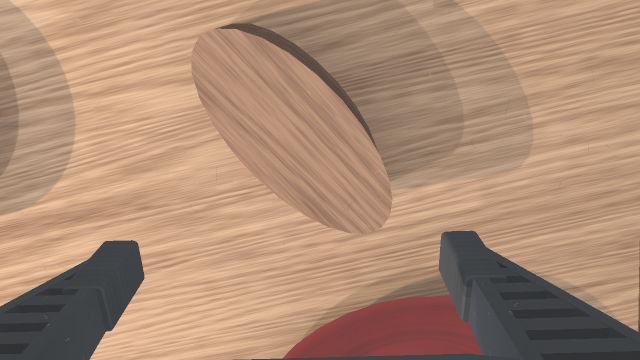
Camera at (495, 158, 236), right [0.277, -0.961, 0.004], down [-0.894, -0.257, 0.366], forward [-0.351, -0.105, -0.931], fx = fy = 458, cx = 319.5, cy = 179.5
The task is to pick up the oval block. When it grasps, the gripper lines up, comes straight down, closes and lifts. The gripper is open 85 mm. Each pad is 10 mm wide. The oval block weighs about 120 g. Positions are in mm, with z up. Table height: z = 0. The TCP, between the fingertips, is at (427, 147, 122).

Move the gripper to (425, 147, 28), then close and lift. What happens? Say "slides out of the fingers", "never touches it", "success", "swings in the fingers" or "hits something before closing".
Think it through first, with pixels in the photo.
Open fingertips: (211, 160) and (388, 155)
Their height above the table: 28 mm
Way in: clear.
The fingers overlap it by 17 mm from their tips.
Width at the pads: 62 mm
Once gripped, the pads press on it about 10° from head-on.
Weight: about 120 g
Center of mass: (299, 126), 17 mm horizontally from the middle of where it's gripped
The pads can hold that.
Answer: success

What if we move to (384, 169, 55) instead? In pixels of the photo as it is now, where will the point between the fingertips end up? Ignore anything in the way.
(226, 246)

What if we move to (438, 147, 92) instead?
(303, 183)

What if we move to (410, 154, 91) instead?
(263, 245)
